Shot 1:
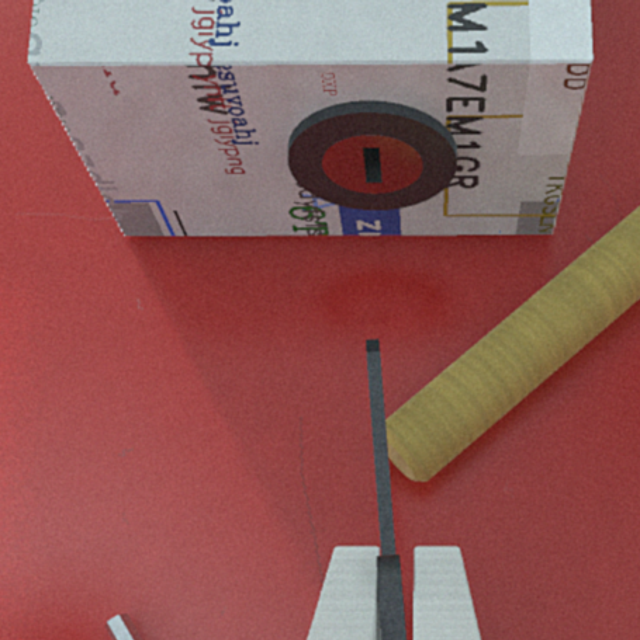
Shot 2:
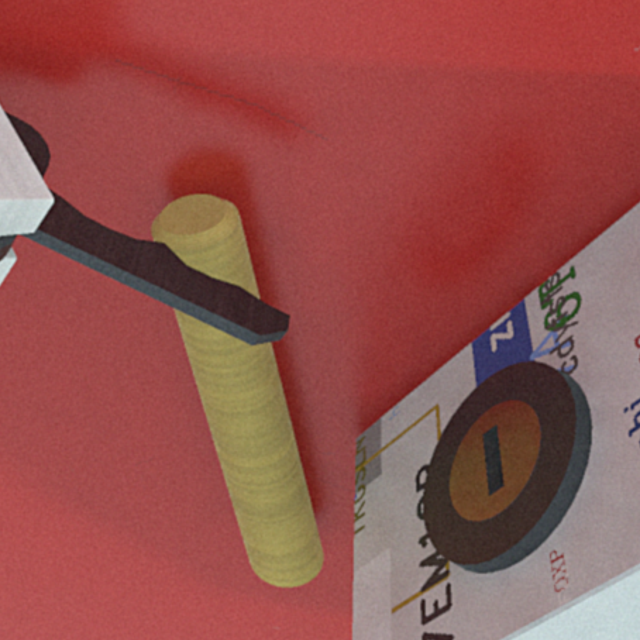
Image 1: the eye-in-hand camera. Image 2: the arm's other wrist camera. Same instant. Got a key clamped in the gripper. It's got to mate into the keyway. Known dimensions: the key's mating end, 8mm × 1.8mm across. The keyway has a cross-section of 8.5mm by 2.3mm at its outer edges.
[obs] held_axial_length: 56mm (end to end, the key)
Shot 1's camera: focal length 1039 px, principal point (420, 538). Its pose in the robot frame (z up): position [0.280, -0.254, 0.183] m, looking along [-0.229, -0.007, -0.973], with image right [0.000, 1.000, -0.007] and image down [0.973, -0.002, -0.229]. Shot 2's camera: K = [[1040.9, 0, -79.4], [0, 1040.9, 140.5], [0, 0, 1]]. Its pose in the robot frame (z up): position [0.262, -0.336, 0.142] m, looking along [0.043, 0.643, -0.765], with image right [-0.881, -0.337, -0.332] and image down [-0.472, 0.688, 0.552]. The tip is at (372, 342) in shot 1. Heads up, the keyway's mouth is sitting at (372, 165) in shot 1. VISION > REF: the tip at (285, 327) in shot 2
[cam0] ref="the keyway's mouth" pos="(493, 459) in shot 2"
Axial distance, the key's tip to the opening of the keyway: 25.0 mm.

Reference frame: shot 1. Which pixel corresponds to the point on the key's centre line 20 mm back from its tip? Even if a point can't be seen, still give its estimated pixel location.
(383, 483)
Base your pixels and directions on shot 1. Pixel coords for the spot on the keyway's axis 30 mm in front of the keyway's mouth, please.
(370, 367)
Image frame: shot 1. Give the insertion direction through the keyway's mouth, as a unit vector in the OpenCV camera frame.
[0.00, -0.97, 0.23]
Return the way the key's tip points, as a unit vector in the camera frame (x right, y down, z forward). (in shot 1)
[-0.08, -0.97, 0.21]
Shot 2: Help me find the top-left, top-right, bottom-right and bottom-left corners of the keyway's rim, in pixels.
(482, 434), (497, 424), (504, 486), (489, 496)
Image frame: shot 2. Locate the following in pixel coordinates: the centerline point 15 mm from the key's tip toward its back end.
(160, 268)
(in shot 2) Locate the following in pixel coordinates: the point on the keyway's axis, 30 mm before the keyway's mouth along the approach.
(243, 325)
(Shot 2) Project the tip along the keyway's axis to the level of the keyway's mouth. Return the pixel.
(490, 437)
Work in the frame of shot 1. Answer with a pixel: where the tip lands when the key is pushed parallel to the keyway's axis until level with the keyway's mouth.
(374, 178)
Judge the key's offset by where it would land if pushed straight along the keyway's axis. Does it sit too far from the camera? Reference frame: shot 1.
Yes.
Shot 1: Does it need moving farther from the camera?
No.
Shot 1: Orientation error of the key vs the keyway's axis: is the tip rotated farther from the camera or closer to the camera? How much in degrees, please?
1° closer
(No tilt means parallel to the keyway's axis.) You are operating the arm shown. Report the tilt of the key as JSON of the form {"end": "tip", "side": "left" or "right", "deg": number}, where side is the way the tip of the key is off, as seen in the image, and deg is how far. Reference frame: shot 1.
{"end": "tip", "side": "left", "deg": 5}
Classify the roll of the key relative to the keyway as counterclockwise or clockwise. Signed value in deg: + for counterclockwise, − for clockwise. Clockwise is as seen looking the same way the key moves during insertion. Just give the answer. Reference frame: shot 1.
0
